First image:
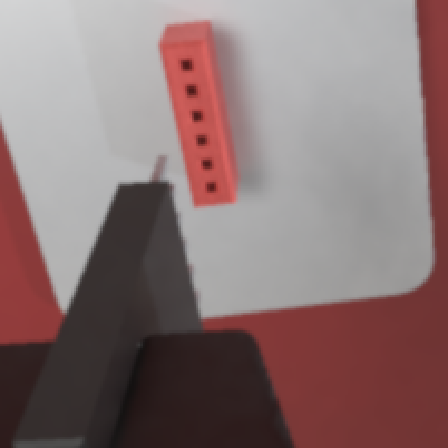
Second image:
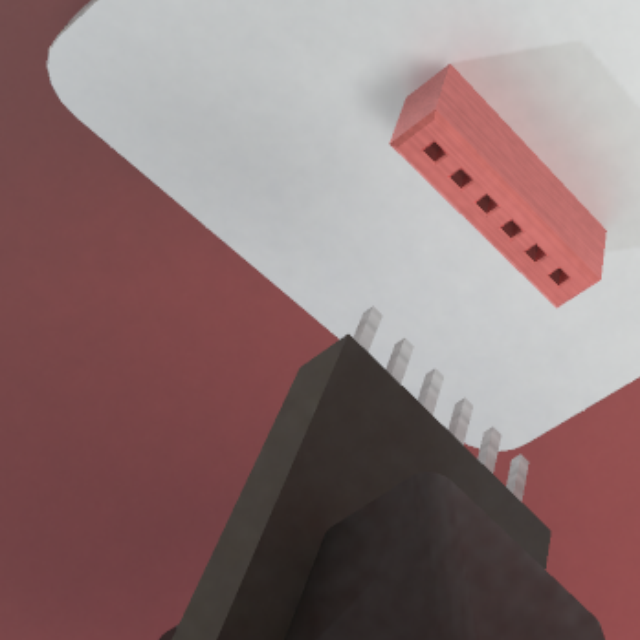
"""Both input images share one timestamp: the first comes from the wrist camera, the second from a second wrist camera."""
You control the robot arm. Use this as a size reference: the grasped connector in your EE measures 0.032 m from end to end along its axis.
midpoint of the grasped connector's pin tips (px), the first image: x=180, y=229
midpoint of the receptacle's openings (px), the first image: x=199, y=129
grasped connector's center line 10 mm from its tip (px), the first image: x=159, y=305
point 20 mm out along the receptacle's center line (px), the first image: x=179, y=221
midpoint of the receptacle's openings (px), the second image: x=499, y=218
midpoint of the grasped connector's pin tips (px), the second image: x=449, y=390
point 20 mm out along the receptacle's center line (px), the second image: x=458, y=401
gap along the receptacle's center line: 19.8 mm
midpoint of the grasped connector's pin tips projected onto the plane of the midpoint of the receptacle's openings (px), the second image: x=491, y=209
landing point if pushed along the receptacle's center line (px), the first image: x=200, y=136

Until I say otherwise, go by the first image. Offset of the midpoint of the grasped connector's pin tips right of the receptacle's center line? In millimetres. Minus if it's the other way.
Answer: 0.2

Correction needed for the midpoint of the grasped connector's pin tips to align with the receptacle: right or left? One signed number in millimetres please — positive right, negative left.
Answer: -0.2

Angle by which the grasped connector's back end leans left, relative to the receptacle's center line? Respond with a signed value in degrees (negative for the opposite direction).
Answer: 2

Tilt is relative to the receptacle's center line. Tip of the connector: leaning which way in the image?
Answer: Right

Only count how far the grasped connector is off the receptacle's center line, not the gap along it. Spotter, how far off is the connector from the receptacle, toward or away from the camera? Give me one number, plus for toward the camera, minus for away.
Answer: -0.8 mm

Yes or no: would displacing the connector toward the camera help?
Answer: Yes

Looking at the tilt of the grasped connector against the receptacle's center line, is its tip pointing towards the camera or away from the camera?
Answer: towards

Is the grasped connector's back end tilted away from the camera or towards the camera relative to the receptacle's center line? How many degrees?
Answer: away, 7°
